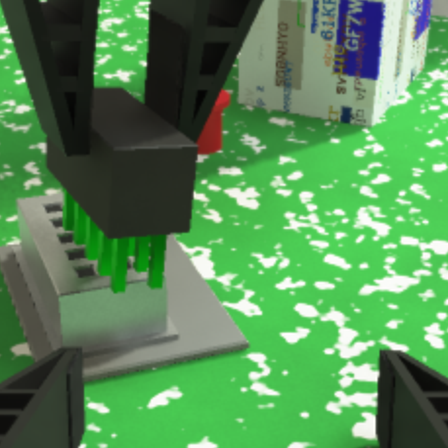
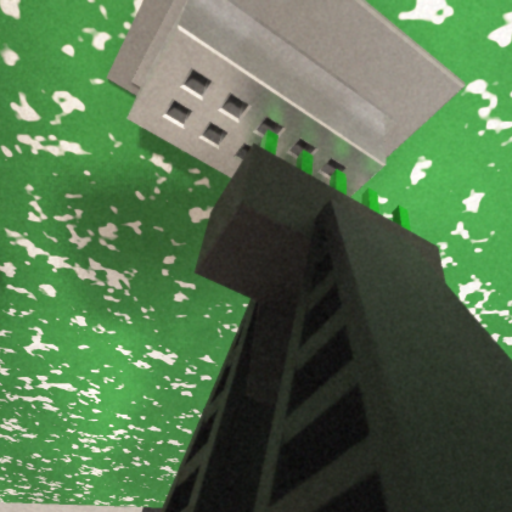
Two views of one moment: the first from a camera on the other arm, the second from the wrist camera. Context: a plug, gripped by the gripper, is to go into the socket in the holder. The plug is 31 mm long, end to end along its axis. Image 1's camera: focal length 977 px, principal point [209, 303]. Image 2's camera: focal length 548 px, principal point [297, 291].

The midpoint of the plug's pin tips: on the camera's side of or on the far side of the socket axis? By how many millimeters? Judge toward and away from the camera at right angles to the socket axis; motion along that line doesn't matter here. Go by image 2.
7.2 mm to the far side
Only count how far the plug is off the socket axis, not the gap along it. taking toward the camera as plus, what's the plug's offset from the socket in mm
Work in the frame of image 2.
-7.2 mm
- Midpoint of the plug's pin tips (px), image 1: [109, 256]
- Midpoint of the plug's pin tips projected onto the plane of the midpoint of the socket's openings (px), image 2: [327, 180]
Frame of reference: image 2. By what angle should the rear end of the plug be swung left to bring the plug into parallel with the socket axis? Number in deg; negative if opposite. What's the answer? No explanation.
0.4
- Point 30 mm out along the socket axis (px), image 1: [77, 110]
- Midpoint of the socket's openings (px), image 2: [258, 143]
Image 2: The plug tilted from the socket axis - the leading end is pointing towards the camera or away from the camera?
Away
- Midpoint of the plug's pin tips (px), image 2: [327, 189]
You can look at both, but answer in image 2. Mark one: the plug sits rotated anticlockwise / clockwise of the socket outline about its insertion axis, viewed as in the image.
anticlockwise
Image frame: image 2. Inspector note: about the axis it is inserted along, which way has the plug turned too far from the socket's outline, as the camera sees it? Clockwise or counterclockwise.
counterclockwise
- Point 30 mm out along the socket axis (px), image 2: [238, 254]
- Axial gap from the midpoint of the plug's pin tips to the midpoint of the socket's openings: 3.1 mm
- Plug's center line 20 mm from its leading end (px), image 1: [115, 167]
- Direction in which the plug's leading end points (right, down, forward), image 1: [-0.10, 0.89, 0.44]
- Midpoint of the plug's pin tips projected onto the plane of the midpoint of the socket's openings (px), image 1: [110, 268]
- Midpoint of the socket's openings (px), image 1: [86, 234]
